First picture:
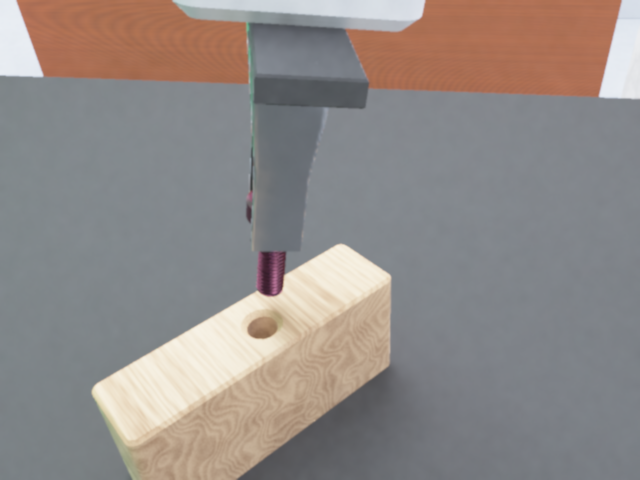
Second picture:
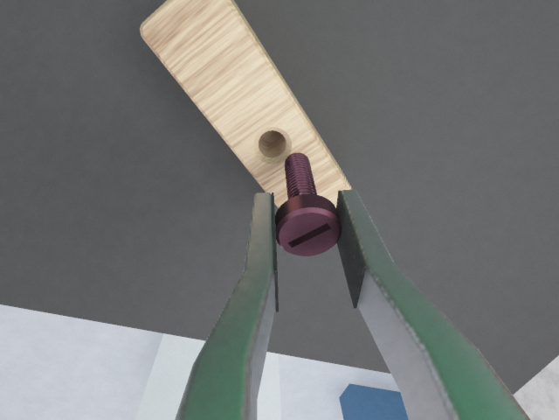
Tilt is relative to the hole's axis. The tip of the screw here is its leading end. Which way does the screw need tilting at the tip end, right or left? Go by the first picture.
Right
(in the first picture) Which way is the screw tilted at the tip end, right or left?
Left
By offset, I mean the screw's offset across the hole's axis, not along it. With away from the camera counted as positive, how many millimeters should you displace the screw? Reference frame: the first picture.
-9 mm
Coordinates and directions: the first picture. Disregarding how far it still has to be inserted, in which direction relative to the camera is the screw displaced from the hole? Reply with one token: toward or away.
away
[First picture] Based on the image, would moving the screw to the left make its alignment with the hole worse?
No
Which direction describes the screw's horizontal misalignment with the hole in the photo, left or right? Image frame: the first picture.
Right
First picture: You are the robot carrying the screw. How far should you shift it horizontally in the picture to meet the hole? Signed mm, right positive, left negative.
-5 mm
